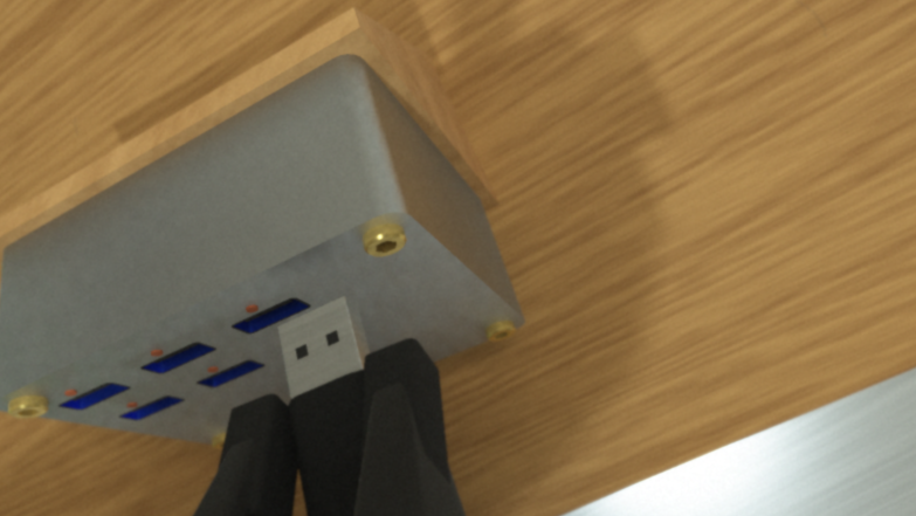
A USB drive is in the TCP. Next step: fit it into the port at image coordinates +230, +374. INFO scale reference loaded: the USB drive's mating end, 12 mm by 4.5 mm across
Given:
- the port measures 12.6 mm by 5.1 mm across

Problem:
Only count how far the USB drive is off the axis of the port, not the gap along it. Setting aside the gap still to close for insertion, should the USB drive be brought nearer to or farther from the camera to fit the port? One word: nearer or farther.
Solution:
farther

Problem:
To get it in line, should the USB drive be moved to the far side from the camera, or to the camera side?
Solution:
To the far side from the camera, 35 mm.

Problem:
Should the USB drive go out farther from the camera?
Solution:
Yes

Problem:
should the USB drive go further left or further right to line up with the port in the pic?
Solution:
further left

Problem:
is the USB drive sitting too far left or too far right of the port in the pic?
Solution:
too far right
